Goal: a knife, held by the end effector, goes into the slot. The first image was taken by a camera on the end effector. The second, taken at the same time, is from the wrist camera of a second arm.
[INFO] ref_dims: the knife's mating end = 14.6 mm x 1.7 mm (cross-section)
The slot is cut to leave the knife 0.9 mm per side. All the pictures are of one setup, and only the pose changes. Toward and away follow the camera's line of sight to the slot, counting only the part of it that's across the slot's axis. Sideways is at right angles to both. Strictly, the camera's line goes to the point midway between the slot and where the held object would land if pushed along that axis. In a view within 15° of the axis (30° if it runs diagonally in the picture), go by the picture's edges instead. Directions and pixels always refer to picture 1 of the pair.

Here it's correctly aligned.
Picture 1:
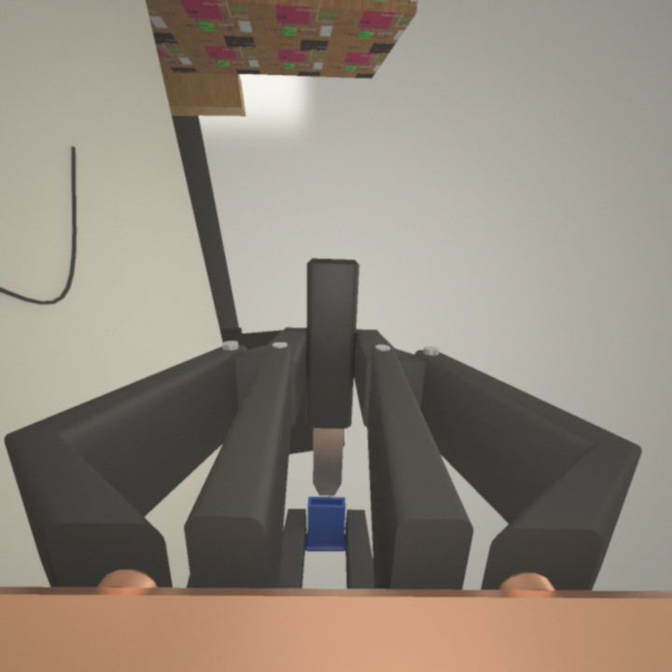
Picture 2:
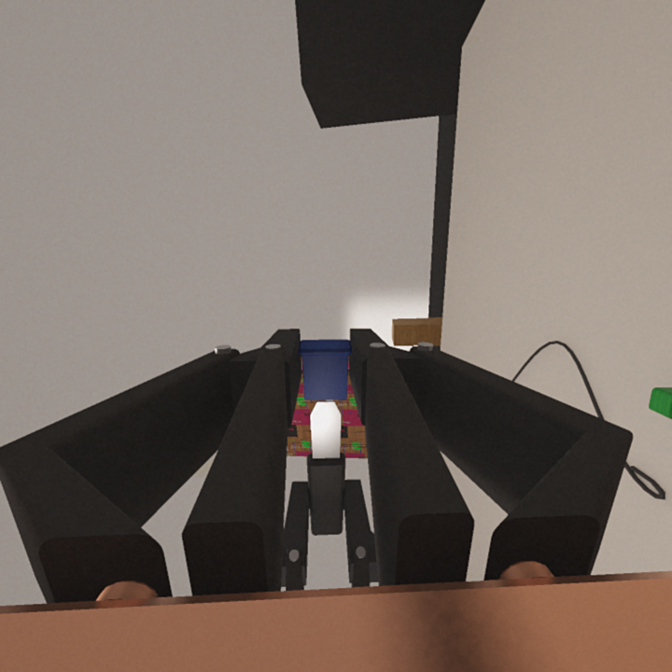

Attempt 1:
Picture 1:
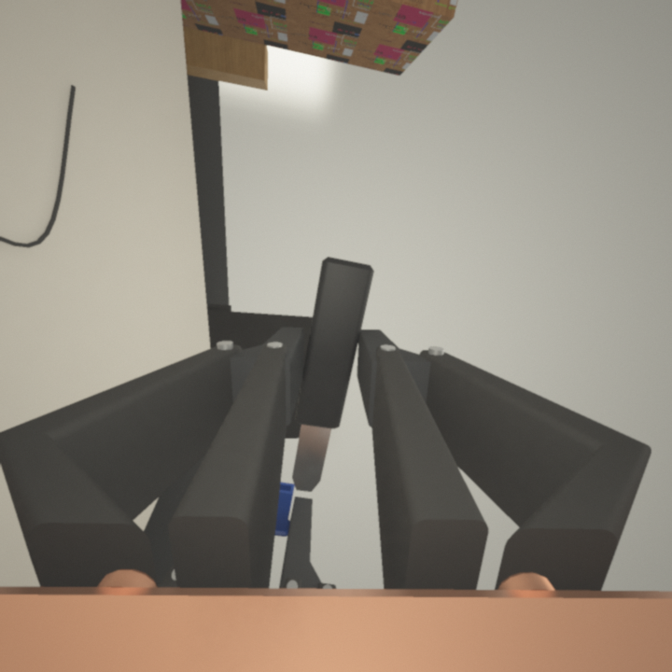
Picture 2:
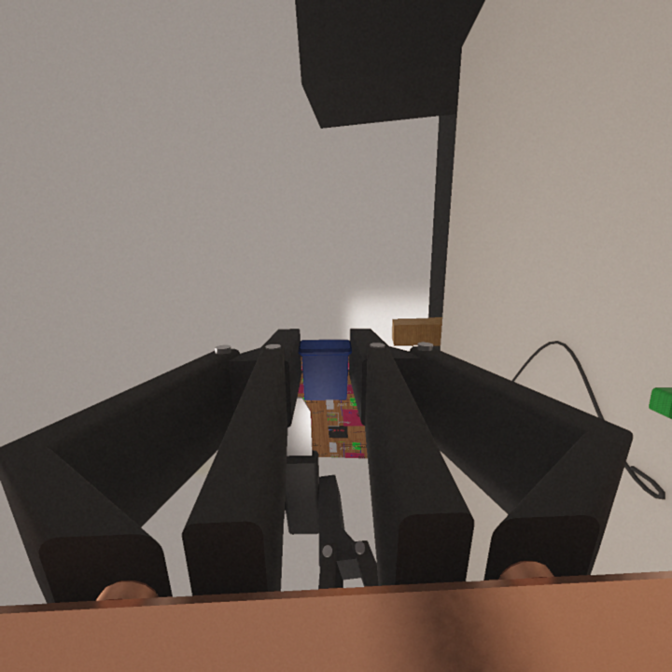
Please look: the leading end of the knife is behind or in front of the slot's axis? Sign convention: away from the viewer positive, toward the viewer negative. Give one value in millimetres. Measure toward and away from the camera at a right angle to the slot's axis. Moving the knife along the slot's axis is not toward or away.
-0.8

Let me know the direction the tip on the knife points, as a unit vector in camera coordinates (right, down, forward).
[-0.19, 0.95, 0.27]

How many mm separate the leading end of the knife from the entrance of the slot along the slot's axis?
0.6 mm

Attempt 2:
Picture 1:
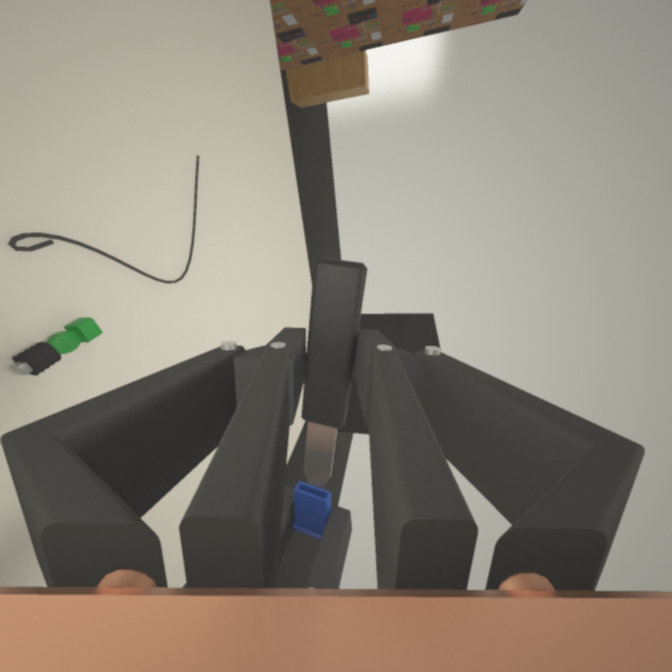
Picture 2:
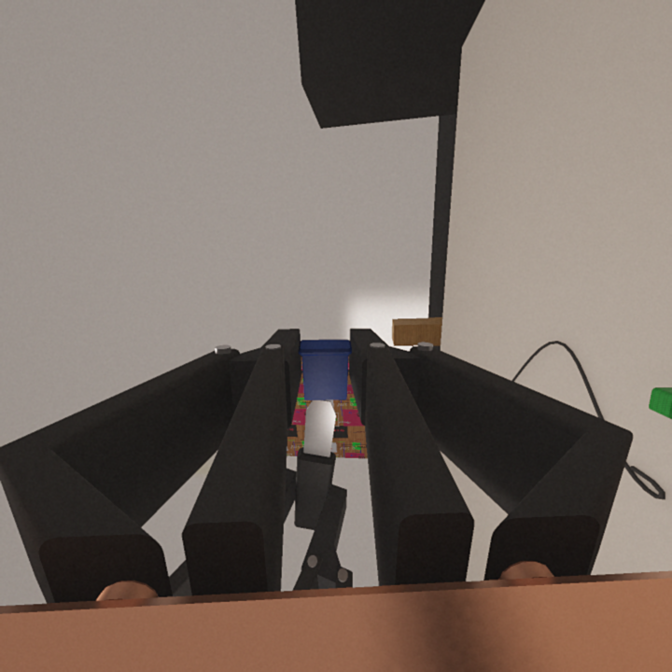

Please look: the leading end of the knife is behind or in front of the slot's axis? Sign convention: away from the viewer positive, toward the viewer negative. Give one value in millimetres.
0.1

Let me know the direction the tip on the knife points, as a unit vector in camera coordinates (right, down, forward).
[-0.11, 0.94, 0.33]

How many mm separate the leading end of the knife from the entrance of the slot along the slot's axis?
3.9 mm

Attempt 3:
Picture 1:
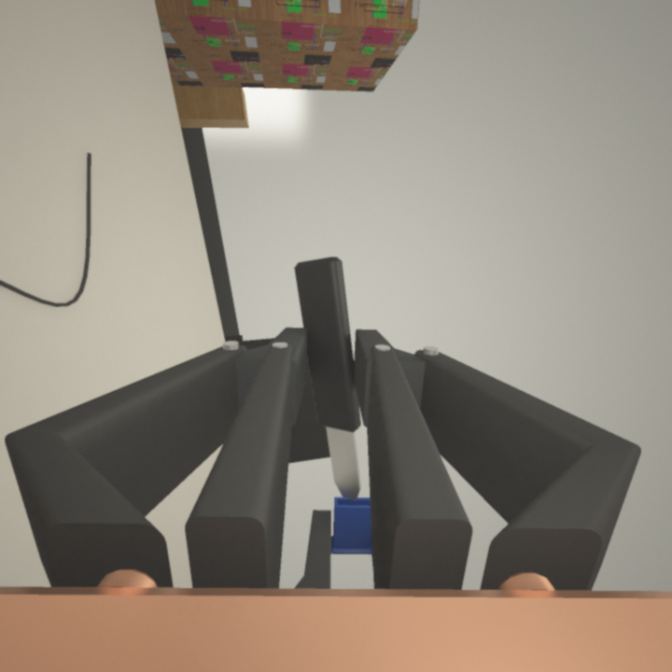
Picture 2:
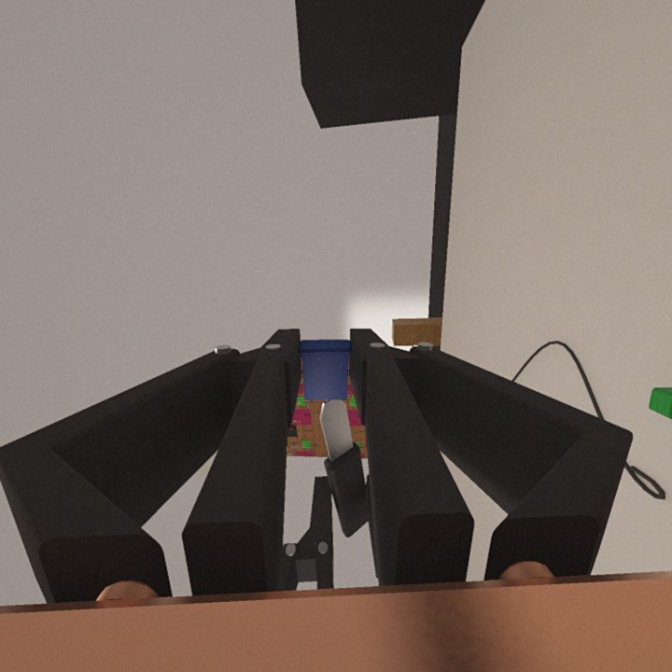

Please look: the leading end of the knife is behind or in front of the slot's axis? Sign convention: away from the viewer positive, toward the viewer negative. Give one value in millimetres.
-0.4

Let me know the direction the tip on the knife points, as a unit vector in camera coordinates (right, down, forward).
[0.13, 0.97, 0.21]

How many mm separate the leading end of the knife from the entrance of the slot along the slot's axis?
2.5 mm

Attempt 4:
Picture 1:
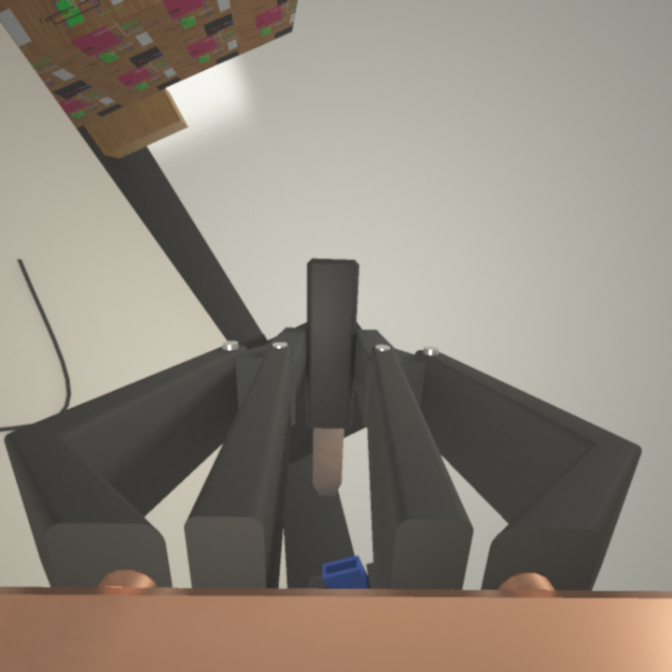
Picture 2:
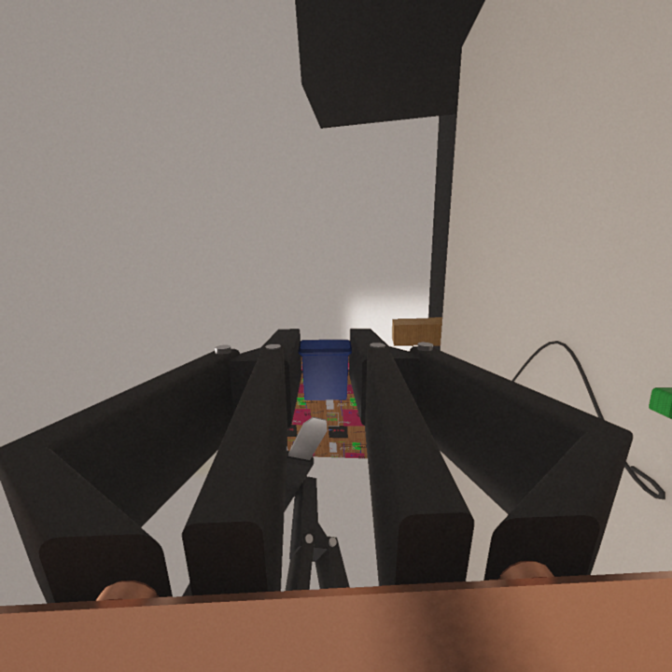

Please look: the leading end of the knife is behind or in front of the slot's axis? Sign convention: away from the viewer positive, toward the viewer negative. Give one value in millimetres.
12.4

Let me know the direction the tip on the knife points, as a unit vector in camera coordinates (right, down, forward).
[-0.03, 0.97, 0.25]

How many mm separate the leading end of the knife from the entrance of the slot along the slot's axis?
31.1 mm

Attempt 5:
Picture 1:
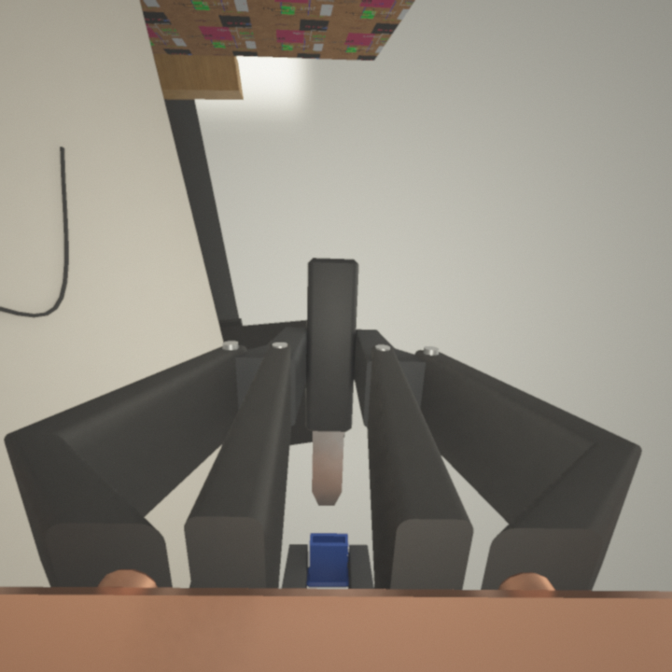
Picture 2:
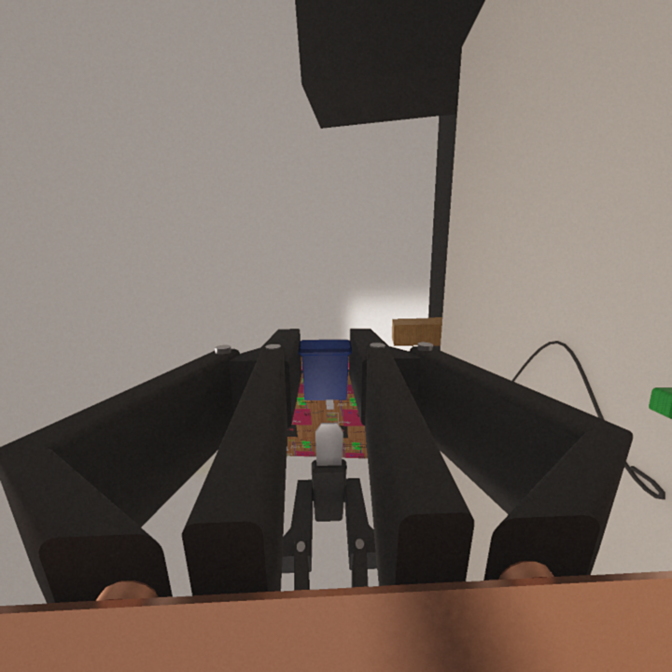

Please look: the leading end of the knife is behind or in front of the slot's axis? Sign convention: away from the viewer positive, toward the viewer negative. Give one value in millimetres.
1.5

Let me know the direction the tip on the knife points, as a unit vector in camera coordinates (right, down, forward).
[-0.03, 0.99, 0.16]

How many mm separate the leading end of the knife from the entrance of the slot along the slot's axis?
20.3 mm
